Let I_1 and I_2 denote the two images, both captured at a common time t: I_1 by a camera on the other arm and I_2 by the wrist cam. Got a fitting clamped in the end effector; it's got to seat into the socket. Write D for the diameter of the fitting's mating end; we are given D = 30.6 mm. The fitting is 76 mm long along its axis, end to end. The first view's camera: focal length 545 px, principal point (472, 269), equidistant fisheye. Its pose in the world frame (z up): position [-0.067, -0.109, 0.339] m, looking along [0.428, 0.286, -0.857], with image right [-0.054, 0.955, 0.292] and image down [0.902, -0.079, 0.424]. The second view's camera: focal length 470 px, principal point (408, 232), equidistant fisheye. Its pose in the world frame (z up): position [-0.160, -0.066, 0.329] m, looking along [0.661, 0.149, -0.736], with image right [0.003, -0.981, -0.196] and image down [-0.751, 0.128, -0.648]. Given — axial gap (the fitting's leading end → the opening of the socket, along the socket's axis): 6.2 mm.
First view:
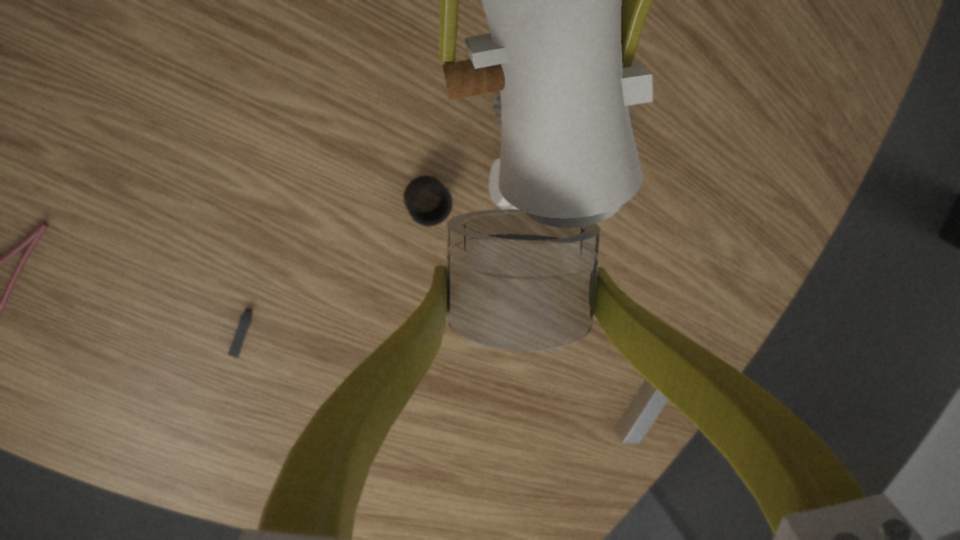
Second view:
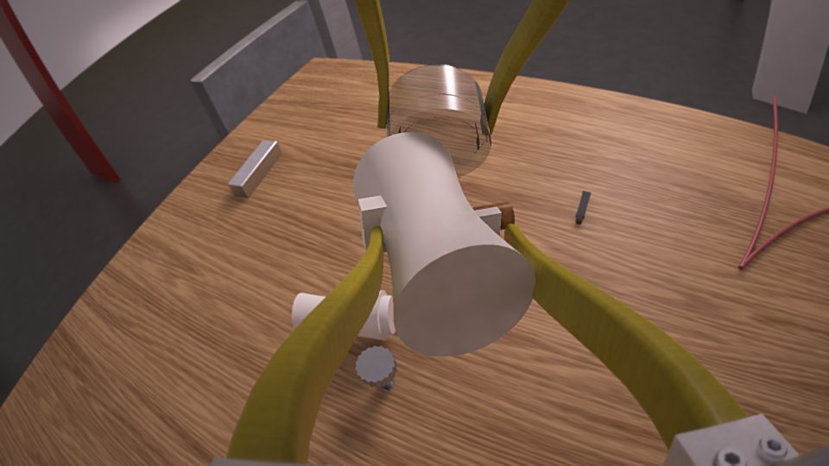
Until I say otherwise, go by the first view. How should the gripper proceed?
Tilt the fitting's rear end 7 deg to the right and 24 deg away from the viewer, pivoting on its tip. Move the fitting 12.6 mm to the left and 10.5 mm toward the viewer. Then slide it straight in.
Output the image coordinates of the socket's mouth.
(523, 224)
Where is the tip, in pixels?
(571, 196)
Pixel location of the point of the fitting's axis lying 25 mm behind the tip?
(564, 114)
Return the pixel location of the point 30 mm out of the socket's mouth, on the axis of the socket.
(527, 109)
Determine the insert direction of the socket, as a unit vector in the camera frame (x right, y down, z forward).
[-0.01, 0.95, 0.30]
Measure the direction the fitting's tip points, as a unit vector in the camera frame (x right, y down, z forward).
[0.17, 0.75, 0.64]
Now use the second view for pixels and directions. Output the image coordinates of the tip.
(401, 172)
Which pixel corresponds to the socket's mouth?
(439, 147)
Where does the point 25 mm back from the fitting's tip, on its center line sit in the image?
(417, 205)
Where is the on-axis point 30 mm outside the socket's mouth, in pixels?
(444, 210)
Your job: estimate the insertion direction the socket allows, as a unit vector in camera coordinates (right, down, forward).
[-0.02, -0.83, 0.55]
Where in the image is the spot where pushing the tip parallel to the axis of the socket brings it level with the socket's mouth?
(400, 160)
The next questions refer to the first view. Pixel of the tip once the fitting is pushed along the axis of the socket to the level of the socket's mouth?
(570, 218)
